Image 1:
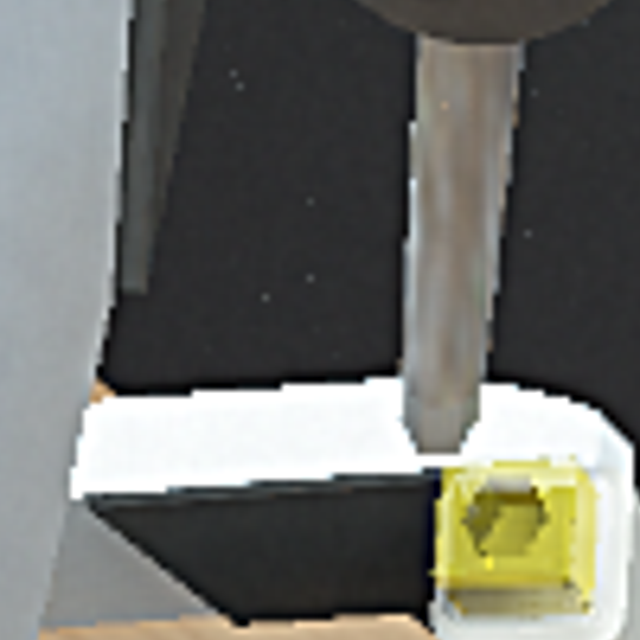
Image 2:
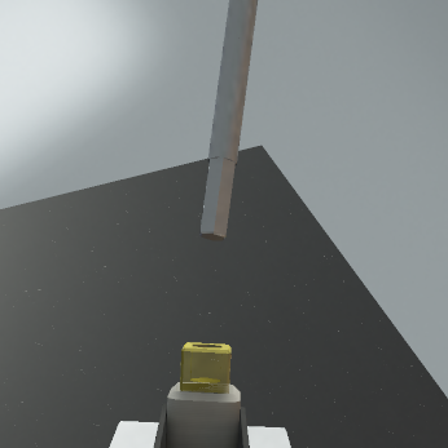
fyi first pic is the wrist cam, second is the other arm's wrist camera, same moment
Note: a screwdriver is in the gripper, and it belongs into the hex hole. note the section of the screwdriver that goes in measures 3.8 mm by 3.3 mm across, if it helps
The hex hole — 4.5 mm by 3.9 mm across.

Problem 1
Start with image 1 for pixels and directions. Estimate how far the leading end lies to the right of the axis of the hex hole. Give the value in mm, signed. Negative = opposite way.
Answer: 0

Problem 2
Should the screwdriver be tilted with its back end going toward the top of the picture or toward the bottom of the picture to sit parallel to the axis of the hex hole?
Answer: Up

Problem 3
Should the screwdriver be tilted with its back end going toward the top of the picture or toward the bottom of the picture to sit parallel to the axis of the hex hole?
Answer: Up

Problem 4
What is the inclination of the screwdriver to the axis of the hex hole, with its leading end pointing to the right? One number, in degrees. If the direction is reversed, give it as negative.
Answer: -15
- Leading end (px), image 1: [438, 421]
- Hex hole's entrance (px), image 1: [504, 516]
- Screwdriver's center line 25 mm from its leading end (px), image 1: [451, 270]
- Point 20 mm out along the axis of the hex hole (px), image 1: [405, 378]
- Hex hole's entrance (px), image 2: [207, 346]
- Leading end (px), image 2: [212, 237]
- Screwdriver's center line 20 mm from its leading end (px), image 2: [231, 89]
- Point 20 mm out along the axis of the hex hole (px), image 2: [214, 190]
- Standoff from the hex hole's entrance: 14 mm
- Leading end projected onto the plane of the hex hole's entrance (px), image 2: [207, 345]
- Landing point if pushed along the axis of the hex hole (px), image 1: [506, 516]

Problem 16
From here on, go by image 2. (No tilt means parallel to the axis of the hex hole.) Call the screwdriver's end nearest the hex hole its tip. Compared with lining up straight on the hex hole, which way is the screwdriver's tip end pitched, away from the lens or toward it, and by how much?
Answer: Toward the lens, 15°
